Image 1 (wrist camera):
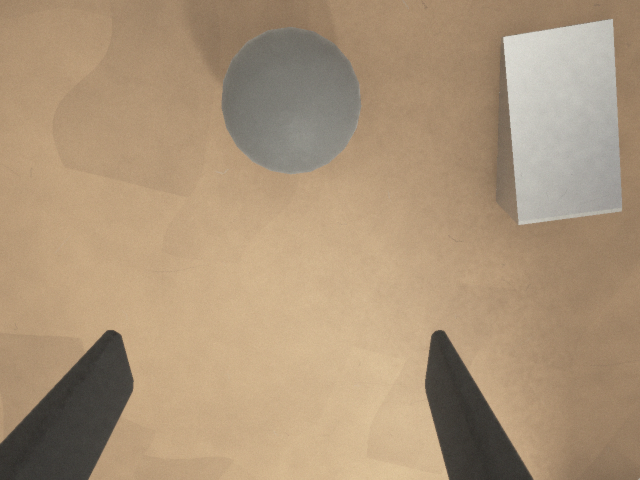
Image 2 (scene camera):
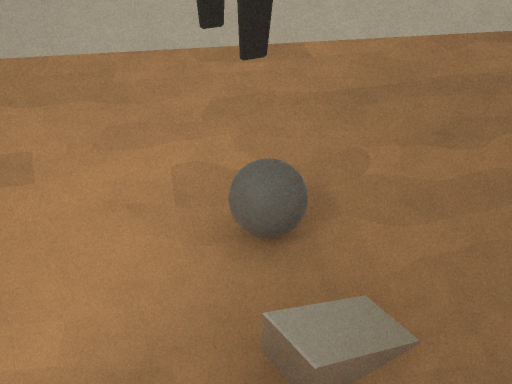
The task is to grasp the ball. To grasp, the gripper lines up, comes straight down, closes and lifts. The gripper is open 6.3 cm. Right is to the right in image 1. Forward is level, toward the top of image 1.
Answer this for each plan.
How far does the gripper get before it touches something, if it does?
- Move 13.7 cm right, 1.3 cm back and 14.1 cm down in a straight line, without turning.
About 17.8 cm
